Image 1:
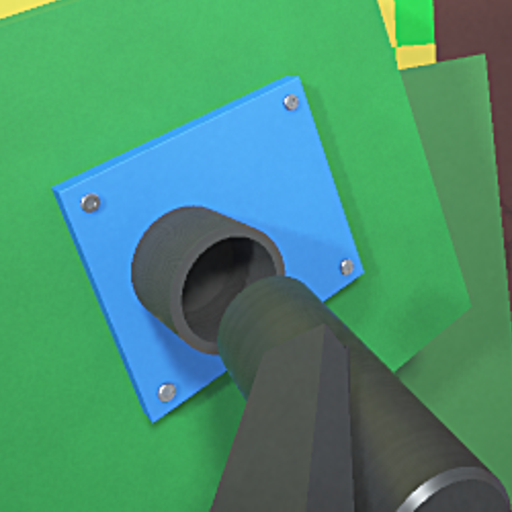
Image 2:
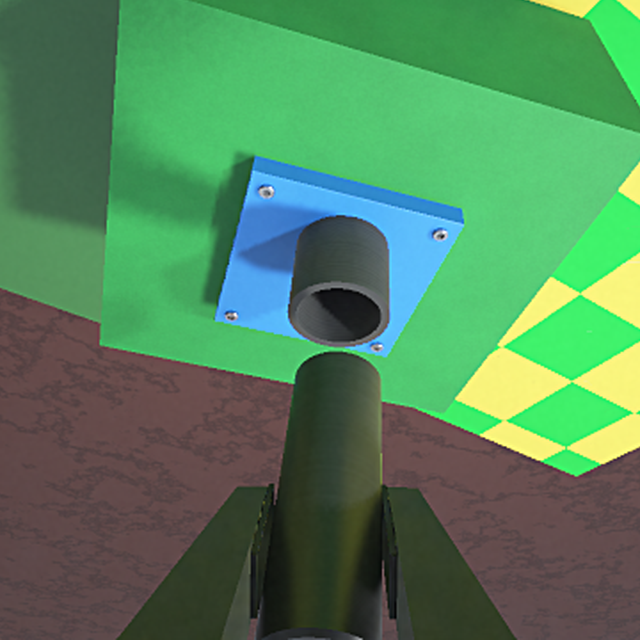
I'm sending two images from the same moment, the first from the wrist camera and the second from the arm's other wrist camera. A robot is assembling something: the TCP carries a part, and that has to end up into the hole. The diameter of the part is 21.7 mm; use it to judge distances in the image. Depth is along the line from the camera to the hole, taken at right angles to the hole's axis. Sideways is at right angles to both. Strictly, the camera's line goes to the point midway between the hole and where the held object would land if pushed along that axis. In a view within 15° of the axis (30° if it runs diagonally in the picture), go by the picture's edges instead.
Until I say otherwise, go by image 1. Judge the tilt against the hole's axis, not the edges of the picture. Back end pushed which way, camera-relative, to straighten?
Away from the camera.

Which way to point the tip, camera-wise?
Toward the camera.
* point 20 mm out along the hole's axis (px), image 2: (335, 378)
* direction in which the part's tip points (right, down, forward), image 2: [0.05, -0.52, 0.85]

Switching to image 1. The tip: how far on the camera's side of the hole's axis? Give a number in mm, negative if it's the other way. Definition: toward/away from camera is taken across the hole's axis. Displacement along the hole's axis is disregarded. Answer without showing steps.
1
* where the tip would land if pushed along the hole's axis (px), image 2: (341, 310)
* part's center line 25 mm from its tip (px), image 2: (331, 466)
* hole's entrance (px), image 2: (338, 316)
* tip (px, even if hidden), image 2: (338, 380)
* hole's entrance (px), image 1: (231, 289)
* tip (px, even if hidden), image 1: (268, 326)

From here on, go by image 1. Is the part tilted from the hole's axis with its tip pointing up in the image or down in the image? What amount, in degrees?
10° up

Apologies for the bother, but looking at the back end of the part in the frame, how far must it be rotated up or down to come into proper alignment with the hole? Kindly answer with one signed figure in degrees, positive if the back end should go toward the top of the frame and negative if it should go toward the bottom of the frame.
+10°
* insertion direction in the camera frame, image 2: [0.04, -0.67, 0.74]

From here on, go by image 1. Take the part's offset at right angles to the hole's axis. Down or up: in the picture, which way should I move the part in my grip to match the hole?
up

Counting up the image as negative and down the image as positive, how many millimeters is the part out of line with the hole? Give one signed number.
+2 mm
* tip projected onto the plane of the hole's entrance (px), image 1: (220, 295)
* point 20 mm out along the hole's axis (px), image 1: (273, 315)
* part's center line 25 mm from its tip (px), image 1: (320, 393)
